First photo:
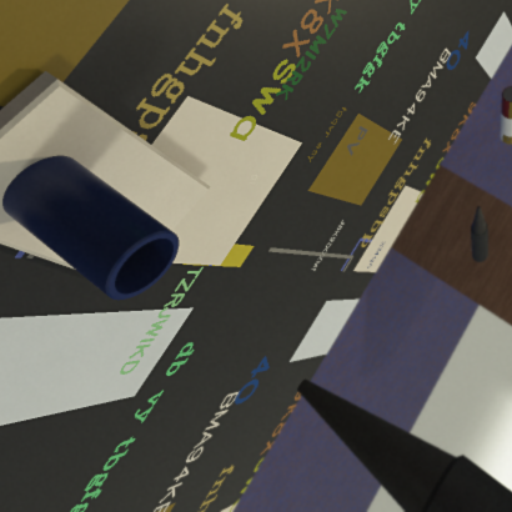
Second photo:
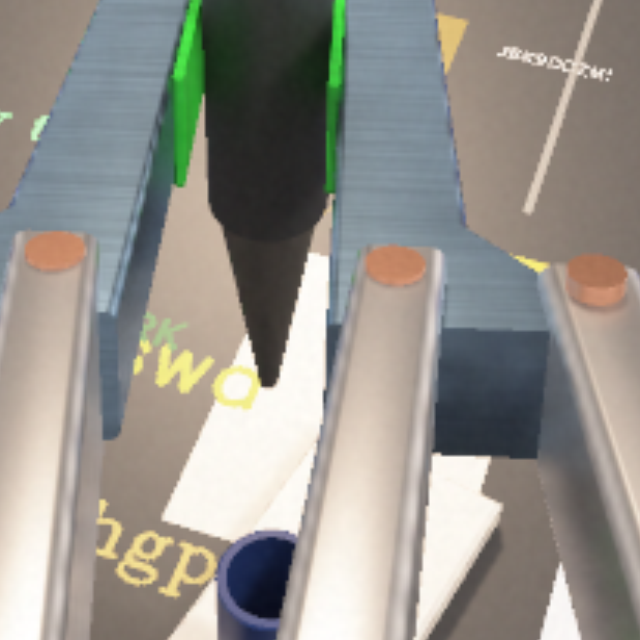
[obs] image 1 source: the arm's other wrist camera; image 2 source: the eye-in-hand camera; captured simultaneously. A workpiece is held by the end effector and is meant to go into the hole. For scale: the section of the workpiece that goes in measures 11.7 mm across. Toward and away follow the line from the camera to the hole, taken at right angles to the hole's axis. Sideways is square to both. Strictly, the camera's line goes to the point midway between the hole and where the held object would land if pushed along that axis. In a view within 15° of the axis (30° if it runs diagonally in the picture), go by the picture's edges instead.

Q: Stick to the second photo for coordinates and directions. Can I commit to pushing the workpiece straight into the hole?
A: Yes. It's lined up and straight, so slide it straight in.
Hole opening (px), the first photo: (145, 265)
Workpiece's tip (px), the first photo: (301, 384)
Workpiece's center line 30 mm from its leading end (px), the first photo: (424, 480)
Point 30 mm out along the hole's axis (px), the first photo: (244, 342)
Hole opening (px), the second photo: (271, 577)
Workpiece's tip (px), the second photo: (268, 381)
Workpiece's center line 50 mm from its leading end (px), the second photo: (268, 92)
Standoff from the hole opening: 45 mm
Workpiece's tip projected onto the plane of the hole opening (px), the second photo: (270, 576)
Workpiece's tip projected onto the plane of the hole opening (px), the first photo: (146, 264)
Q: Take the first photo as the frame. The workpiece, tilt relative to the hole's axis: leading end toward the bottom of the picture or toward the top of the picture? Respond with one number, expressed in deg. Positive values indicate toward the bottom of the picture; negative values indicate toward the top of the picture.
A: -0.2
